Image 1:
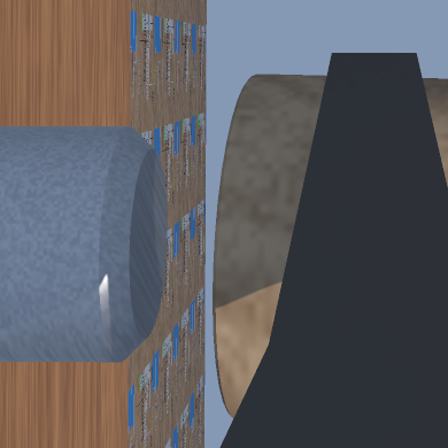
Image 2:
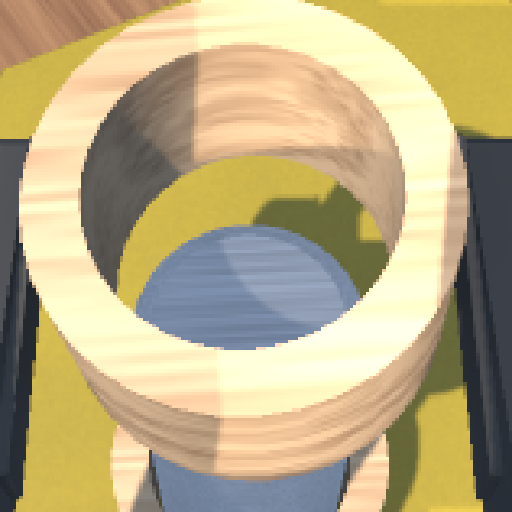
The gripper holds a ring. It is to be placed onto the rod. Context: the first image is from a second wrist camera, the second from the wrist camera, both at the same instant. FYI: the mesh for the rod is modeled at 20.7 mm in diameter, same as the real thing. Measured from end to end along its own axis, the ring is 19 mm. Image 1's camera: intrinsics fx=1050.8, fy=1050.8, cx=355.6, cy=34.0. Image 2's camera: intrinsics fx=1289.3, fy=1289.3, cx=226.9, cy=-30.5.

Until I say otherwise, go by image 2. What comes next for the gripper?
Tilt the ring's tail end 2.7 degrees right and 3.5 degrees away from the camera, pivoting on its leading end. Then slide it straight on.

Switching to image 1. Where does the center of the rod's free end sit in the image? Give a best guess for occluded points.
(150, 242)

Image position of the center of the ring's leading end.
(248, 241)

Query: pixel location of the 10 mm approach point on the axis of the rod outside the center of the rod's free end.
(260, 242)

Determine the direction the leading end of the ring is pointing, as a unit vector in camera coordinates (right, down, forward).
[-1.00, -0.02, 0.08]

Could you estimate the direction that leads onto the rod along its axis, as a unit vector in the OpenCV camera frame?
[-1.00, 0.00, 0.01]

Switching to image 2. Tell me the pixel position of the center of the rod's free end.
(249, 325)

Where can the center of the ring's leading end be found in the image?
(254, 282)

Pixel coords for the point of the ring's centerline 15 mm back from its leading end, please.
(244, 210)

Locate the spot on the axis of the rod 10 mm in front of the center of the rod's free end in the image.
(249, 279)

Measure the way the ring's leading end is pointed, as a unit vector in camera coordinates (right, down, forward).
[0.06, 0.54, 0.84]

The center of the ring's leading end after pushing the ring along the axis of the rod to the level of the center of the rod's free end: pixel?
(254, 323)

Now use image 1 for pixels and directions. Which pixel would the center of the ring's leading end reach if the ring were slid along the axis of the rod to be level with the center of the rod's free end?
(151, 241)

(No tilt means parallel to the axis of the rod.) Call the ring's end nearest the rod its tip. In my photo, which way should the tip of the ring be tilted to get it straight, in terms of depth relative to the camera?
Toward the camera

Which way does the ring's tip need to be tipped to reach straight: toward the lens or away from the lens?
Toward the lens, by 4.0°.
